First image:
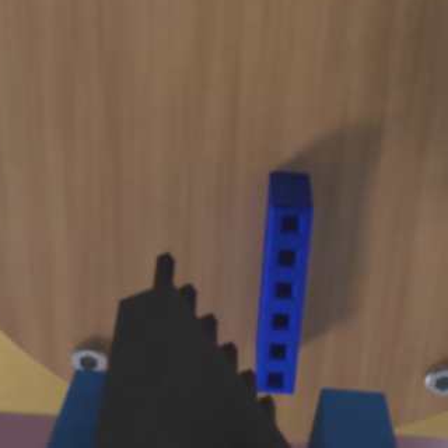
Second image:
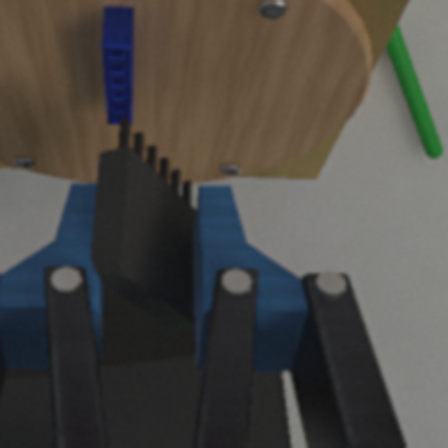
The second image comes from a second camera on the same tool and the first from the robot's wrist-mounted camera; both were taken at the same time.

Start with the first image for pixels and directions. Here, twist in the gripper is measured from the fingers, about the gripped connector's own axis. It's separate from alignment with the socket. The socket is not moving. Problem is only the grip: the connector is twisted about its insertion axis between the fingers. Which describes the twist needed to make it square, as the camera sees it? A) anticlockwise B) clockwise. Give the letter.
B
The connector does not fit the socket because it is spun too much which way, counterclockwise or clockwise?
counterclockwise
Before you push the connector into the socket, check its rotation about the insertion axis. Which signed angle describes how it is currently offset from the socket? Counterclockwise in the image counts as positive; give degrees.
+30°
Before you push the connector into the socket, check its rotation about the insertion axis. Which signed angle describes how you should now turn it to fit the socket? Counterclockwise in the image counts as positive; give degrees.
-30°
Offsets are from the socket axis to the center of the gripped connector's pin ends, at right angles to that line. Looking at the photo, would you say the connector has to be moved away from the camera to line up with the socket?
Yes
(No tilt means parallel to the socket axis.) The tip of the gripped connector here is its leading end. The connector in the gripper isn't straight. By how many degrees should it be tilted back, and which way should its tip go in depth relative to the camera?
6°, tip away from the camera
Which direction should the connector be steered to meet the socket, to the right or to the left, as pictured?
It should be steered to the right.
